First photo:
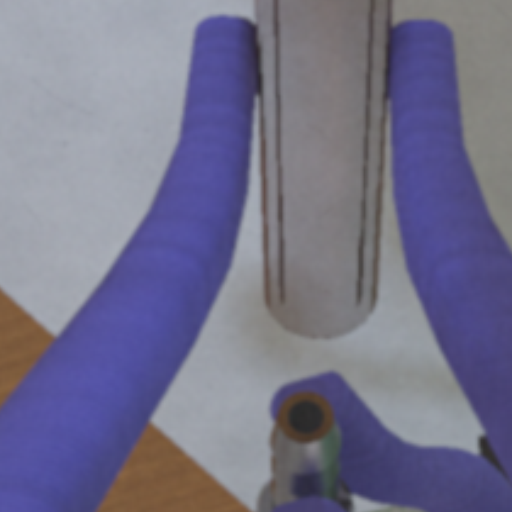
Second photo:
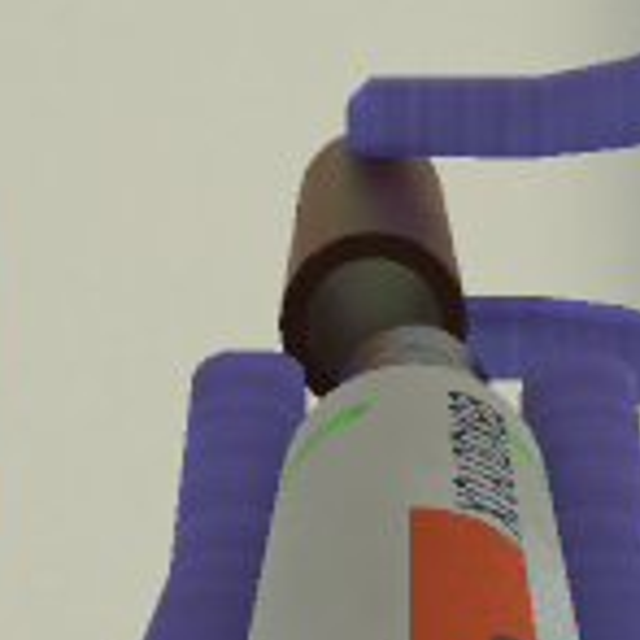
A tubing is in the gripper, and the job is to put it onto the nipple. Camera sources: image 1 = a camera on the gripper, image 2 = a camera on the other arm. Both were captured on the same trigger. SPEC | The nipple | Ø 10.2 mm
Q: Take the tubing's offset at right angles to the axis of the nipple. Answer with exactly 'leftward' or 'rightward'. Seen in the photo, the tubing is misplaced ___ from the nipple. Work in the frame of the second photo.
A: leftward

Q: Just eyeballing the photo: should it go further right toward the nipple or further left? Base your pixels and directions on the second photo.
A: It should go further right.

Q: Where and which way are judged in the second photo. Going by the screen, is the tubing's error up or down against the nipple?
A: The error is down on the screen.

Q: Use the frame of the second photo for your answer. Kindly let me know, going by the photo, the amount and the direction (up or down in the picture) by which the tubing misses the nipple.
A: Down, 1.8 mm

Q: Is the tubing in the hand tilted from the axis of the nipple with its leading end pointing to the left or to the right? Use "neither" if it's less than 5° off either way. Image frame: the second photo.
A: neither

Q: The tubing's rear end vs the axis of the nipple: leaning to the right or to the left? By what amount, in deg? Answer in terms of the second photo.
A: left, 1°

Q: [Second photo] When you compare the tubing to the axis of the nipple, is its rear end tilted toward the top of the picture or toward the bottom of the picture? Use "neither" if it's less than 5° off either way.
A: neither
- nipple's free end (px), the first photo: [305, 416]
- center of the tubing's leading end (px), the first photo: [320, 291]
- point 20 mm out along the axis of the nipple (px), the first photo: [306, 329]
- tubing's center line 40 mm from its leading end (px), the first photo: [323, 58]
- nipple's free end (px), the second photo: [413, 380]
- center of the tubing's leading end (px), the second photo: [373, 325]
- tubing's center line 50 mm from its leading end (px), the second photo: [371, 208]
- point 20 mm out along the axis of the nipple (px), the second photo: [413, 313]
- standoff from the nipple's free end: 23.7 mm
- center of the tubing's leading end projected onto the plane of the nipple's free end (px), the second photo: [367, 406]
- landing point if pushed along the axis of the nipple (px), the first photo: [318, 396]
